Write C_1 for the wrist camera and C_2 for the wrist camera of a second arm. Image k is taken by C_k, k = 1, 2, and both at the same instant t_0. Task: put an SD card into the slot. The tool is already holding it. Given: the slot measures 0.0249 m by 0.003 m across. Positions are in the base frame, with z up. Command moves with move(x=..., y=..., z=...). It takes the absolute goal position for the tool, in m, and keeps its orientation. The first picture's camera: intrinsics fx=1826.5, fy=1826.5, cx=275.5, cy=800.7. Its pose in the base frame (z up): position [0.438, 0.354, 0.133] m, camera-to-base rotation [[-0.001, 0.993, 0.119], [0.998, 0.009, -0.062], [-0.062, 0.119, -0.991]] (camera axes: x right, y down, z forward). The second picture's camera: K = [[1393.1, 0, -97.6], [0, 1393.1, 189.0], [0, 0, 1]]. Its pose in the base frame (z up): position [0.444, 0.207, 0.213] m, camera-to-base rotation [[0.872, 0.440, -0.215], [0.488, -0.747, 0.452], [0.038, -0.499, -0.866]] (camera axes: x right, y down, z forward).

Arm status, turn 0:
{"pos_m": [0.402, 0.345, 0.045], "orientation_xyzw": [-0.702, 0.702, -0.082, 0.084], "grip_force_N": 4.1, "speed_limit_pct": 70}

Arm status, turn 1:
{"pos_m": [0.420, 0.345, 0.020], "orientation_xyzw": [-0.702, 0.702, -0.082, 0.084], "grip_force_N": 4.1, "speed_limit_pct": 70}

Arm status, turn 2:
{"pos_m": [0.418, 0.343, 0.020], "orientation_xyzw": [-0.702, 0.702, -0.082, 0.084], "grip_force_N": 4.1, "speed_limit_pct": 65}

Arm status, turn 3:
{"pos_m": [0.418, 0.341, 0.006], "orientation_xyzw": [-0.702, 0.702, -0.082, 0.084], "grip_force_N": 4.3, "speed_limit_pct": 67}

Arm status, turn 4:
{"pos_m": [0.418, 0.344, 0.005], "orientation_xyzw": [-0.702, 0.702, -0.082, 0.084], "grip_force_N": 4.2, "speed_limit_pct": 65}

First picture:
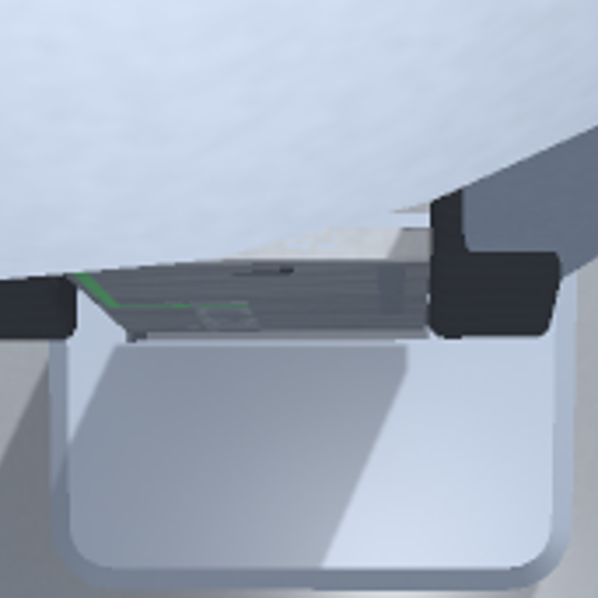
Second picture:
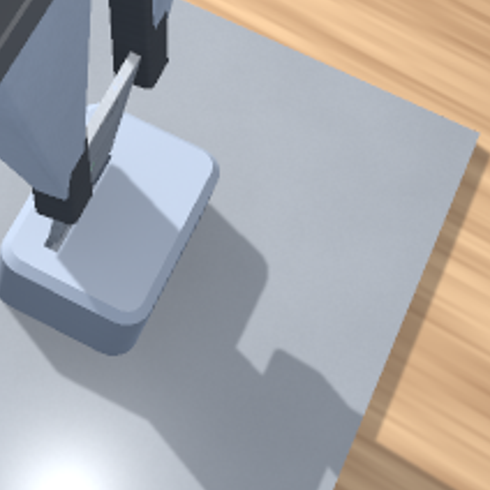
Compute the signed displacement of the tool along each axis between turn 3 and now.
[0.000, 0.003, -0.001]
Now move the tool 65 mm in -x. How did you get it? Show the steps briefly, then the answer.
Now at [0.418, 0.344, 0.005]
Move by [-0.065, 0.000, 0.000]
x: 0.418 - 0.065 = 0.353
y: 0.344 + 0.000 = 0.344
z: 0.005 + 0.000 = 0.005
=> move(x=0.353, y=0.344, z=0.005)
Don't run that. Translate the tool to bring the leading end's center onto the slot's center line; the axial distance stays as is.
move(x=0.418, y=0.344, z=0.005)
